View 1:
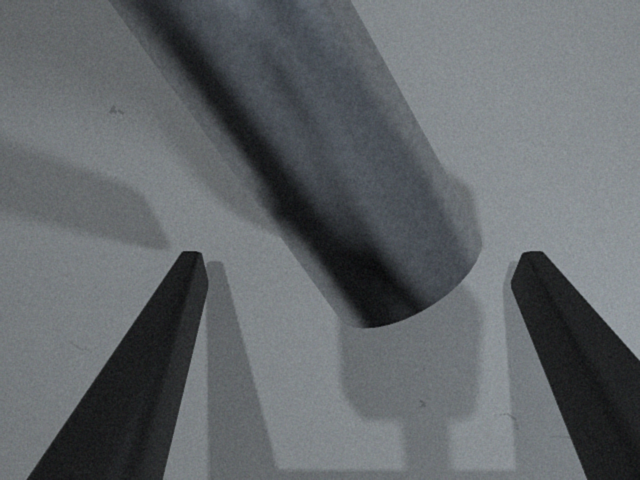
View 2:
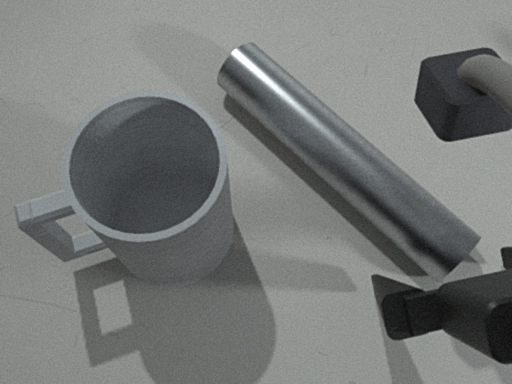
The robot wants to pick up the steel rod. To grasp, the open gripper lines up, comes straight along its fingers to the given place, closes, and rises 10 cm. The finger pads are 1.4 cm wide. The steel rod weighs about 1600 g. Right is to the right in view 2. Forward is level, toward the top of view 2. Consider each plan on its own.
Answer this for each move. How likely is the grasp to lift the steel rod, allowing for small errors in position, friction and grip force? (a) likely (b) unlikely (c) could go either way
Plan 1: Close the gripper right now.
b
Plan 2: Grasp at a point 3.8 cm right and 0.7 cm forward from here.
b
